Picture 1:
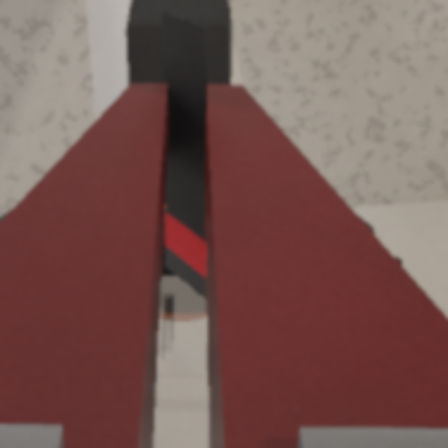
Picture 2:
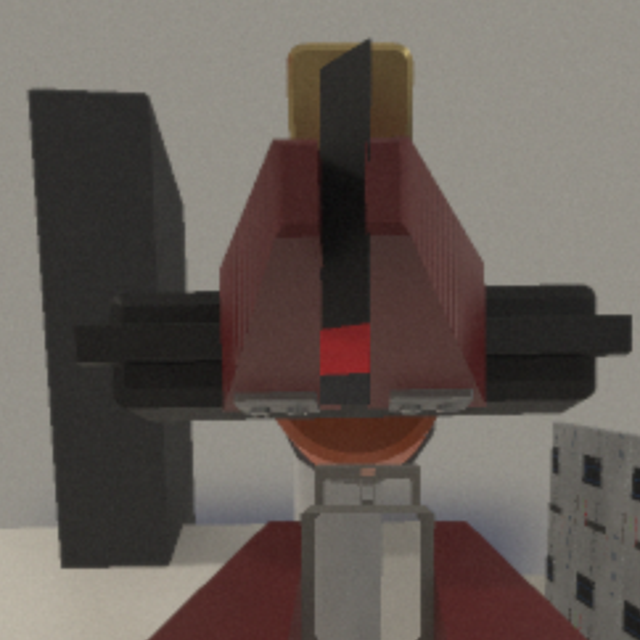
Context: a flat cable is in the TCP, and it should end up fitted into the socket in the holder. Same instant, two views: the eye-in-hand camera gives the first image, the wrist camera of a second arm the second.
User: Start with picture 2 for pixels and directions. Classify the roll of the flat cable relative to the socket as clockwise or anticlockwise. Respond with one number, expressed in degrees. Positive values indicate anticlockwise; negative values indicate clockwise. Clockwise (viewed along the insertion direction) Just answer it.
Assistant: 31
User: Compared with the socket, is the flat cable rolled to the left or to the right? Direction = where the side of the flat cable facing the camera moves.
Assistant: Right
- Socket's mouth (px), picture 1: (168, 321)
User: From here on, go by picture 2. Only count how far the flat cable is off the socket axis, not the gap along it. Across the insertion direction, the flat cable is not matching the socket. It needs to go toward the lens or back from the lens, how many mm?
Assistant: Toward the lens, 1.1 mm.
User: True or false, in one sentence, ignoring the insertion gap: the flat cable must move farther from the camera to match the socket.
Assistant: False, it must not move farther from the camera.
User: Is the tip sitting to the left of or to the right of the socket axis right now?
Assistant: Left
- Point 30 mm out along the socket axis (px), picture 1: (164, 167)
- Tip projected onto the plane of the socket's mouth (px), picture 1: (186, 325)
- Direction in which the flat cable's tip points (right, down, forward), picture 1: [0.00, 0.94, 0.34]
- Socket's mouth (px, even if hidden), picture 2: (367, 472)
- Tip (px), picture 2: (344, 404)
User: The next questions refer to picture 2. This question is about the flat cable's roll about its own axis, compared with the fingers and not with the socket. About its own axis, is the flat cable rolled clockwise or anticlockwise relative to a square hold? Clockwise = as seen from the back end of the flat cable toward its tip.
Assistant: Anticlockwise
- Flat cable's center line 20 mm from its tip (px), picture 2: (344, 247)
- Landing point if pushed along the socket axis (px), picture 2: (344, 472)
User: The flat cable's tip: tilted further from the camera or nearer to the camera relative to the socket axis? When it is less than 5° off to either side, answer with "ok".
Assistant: Further
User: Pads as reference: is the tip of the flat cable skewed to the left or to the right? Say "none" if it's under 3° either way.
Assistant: none
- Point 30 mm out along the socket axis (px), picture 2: (367, 243)
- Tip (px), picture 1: (186, 282)
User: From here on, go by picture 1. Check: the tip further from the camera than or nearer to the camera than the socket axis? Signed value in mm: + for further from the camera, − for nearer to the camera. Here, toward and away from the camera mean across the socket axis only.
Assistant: -1.1
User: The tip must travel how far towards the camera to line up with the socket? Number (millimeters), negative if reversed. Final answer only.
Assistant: -1.1
